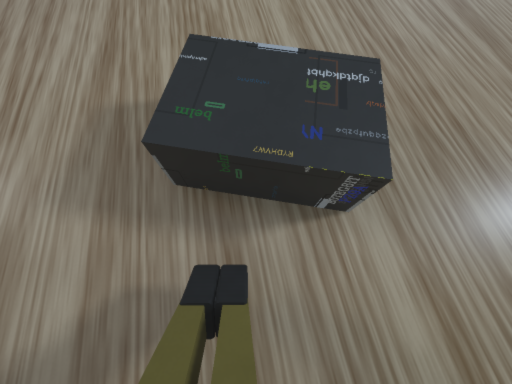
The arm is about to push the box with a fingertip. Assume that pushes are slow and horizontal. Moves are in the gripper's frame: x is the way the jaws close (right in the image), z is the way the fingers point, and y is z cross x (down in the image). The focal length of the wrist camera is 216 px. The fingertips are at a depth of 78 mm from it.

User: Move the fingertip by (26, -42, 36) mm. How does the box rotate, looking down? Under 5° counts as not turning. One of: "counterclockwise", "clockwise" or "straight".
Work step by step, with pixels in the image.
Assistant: The push goes from (221, 280) to (283, 152).
In the image, it goes mostly up.
The center of mass is at (271, 125). Projected to the push's height, it's at (270, 130).
The push's line passes right of the center of mass.
Pushing up, right of the center of mass, turns it counterclockwise.
Answer: counterclockwise

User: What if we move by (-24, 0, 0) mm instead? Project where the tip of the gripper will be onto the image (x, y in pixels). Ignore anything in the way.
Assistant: (154, 281)
